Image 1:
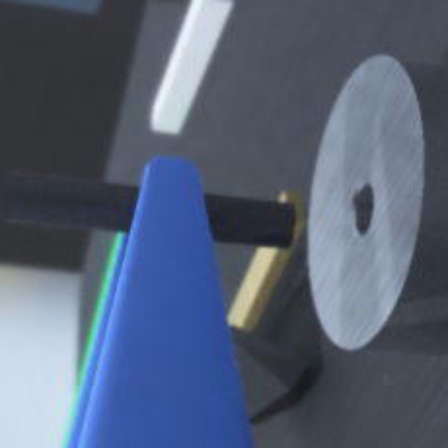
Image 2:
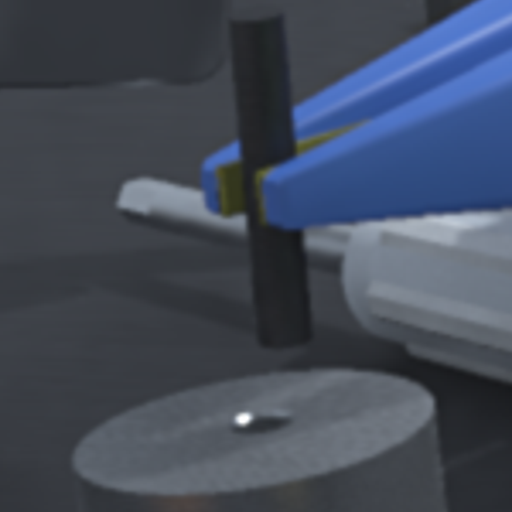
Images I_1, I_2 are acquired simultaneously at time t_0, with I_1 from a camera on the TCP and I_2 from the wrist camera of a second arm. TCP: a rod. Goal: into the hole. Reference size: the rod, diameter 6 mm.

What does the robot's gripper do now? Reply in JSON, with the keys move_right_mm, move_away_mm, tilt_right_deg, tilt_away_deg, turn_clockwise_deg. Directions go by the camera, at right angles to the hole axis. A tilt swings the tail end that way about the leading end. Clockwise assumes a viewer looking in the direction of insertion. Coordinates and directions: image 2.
{"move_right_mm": -3.5, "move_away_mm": 1.1, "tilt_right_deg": -2, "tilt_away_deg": 5, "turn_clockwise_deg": 0}
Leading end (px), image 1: (290, 226)
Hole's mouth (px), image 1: (362, 209)
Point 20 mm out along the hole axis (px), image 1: (210, 189)
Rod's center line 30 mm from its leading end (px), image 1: (50, 200)
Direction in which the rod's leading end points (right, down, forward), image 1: [0.98, 0.12, 0.16]
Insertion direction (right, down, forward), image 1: [0.96, 0.14, 0.24]
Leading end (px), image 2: (285, 338)
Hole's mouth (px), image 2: (262, 422)
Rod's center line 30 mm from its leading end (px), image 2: (260, 61)
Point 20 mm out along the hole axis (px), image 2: (239, 236)
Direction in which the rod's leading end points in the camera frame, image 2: [0.08, 0.99, 0.11]
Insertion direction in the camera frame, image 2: [0.12, 0.99, 0.04]
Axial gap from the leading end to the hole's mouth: 8.8 mm
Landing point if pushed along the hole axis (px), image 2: (295, 420)
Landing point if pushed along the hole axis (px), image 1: (354, 234)
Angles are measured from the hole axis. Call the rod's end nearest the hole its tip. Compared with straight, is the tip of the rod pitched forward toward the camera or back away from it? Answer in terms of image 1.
The tip is pitched forward toward the camera.
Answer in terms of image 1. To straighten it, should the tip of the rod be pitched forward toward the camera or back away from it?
The tip should be pitched back away from the camera.
